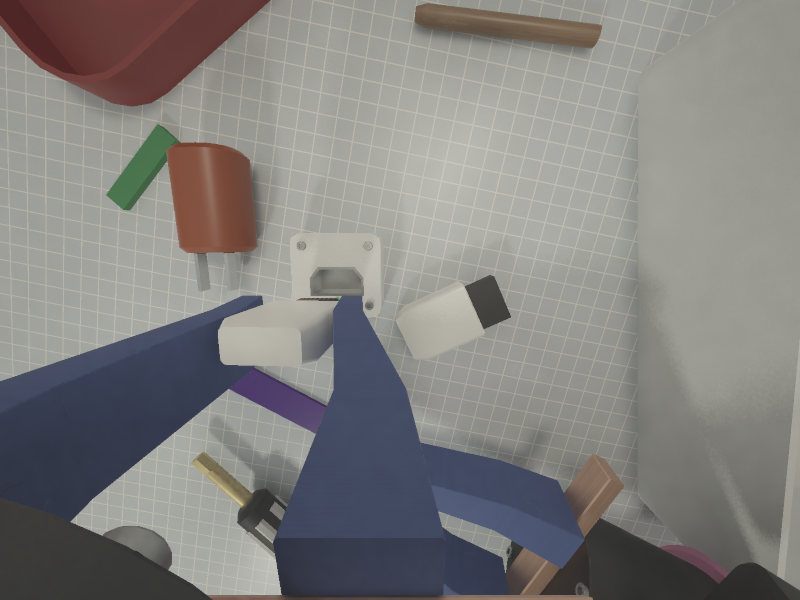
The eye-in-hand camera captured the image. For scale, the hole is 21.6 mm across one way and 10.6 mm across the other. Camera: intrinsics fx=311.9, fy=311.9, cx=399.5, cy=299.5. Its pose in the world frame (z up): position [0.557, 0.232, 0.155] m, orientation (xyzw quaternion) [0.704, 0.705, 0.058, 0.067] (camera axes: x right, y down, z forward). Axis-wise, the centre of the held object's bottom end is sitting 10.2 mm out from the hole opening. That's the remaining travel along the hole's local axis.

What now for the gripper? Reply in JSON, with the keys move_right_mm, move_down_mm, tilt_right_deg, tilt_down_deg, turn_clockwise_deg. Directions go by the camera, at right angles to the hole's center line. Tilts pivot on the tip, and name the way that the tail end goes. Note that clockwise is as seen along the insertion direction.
{"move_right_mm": 5.3, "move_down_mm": -10.9, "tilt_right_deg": 3, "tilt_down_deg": 1, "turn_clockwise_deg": 0}

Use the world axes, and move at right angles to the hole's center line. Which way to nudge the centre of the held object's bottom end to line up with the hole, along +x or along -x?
-x

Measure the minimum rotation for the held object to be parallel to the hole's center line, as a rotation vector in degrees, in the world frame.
[-3, 1, 0]

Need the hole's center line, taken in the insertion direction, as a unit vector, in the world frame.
[0.00, 0.00, -1.00]

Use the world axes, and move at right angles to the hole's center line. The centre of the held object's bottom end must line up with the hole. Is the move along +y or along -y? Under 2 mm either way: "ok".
+y

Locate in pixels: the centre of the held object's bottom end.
(320, 310)

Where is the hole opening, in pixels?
(336, 281)

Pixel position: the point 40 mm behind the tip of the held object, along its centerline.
(277, 336)

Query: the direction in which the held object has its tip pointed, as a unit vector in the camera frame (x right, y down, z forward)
[0.06, -0.16, 0.98]

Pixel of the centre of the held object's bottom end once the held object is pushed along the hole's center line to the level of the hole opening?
(326, 305)

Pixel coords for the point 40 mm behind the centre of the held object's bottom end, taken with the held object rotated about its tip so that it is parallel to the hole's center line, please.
(284, 338)
